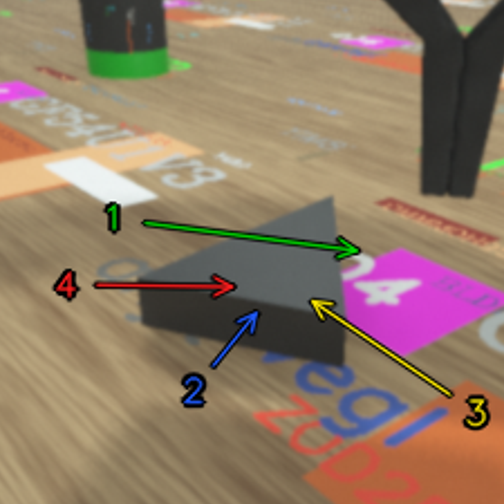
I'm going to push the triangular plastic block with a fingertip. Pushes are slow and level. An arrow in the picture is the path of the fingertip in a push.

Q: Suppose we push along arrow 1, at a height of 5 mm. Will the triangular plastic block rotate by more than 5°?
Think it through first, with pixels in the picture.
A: The push goes from (145, 223) to (356, 250).
In the picture, it goes mostly right.
The center of mass is at (275, 278). Projected to the push's height, it's at (275, 285).
The push's line passes above the center of mass.
Pushing right, above the center of mass, turns it clockwise.
Answer: Yes
